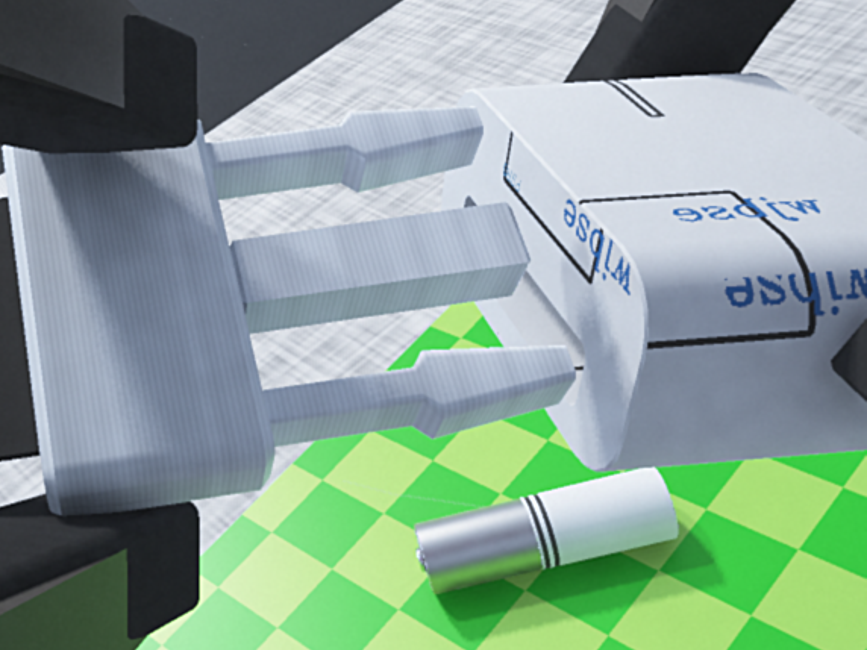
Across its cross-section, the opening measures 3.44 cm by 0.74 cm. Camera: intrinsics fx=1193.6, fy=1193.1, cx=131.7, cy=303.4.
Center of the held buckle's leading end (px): x=514, y=248
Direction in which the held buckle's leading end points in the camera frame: [0.99, -0.14, 0.06]
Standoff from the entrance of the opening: 7.7 mm
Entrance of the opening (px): x=514, y=290

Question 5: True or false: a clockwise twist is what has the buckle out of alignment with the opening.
True

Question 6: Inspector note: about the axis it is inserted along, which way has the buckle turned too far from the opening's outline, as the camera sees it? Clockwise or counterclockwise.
clockwise

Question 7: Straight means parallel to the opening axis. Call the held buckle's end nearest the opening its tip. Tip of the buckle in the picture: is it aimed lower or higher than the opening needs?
higher

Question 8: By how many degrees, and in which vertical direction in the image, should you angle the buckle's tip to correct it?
4° down

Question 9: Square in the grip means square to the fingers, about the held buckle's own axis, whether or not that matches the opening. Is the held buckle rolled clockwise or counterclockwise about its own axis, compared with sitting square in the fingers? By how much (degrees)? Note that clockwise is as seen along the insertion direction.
Counterclockwise, 31°

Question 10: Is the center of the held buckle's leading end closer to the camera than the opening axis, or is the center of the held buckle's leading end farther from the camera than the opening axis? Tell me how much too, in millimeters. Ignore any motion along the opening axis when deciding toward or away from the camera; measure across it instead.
Closer, 19.5 mm

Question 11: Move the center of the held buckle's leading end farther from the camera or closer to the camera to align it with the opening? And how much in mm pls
Farther, 19.5 mm

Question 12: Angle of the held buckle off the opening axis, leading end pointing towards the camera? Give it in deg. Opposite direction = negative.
1
